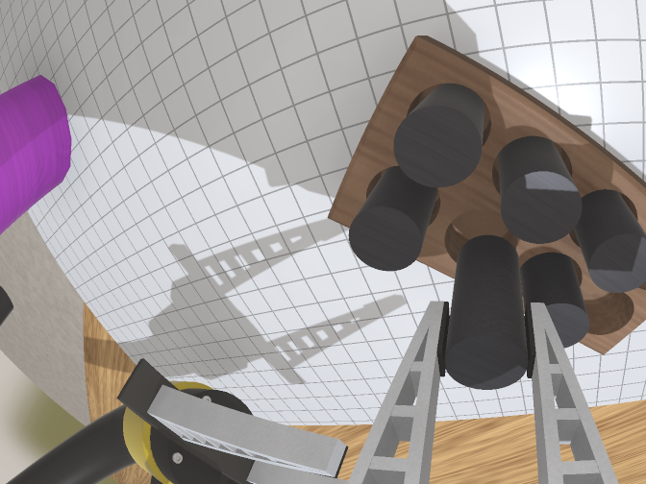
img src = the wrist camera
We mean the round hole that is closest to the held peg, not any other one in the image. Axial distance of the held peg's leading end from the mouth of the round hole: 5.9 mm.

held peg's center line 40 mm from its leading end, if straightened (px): [486, 348]
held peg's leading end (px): [487, 261]
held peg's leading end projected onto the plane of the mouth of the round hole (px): [488, 252]
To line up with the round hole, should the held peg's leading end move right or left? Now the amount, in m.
left, 0.003 m
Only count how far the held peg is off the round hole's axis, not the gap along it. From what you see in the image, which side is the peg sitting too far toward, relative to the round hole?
The right
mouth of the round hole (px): [480, 241]
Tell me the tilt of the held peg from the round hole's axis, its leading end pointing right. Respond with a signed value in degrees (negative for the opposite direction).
0
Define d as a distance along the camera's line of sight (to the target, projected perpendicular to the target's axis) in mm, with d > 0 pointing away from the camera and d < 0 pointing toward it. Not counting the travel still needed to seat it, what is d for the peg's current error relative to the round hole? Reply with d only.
4
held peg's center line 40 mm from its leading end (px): [486, 348]
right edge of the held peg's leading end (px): [518, 262]
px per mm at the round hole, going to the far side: 2.4
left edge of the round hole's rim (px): [444, 241]
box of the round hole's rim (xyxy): [444, 209, 517, 271]
